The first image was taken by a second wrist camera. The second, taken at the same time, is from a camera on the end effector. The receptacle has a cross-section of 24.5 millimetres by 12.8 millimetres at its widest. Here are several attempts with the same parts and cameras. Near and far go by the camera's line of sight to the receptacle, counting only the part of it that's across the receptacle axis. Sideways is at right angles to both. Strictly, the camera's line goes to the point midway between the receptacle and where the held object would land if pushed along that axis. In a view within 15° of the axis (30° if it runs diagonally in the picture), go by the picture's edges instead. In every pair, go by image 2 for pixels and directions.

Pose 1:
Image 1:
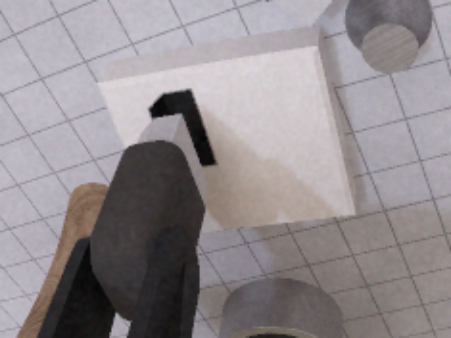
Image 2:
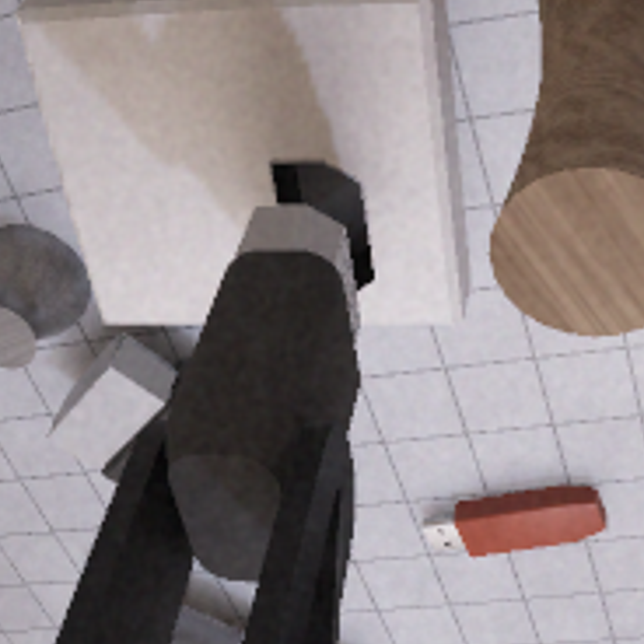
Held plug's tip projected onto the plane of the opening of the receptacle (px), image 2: (325, 233)

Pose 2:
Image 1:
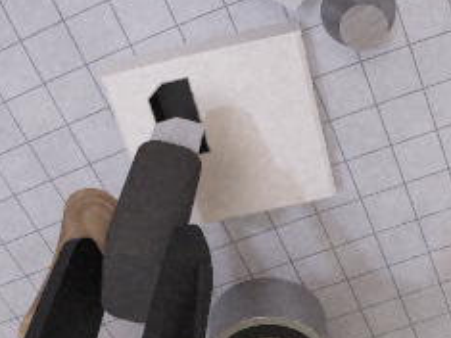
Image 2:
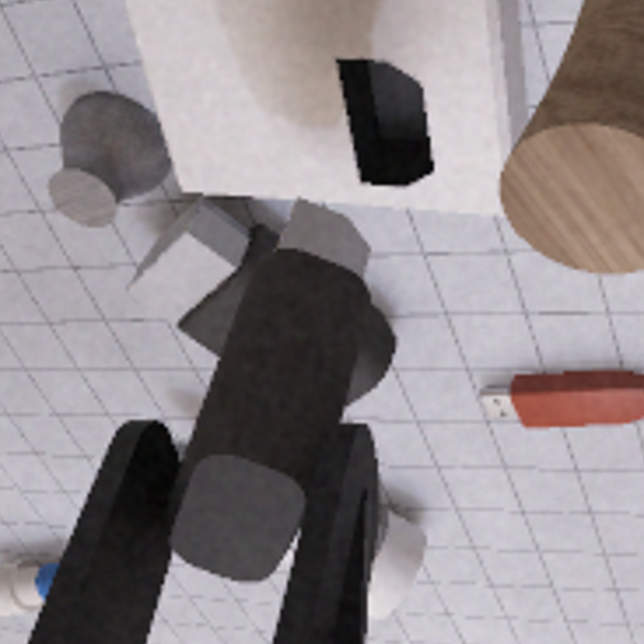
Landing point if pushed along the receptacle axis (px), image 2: (370, 143)

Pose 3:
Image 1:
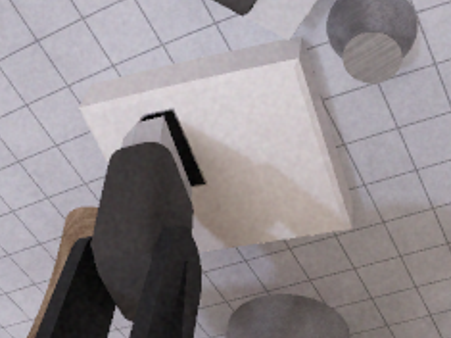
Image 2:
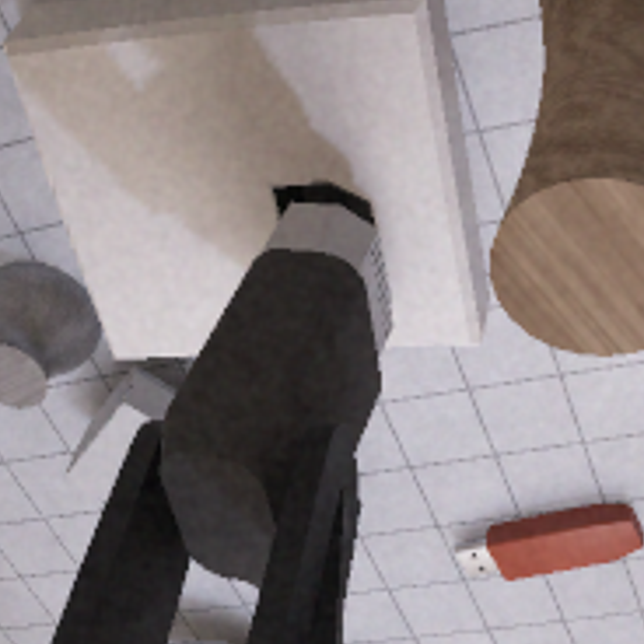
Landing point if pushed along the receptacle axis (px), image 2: (349, 261)
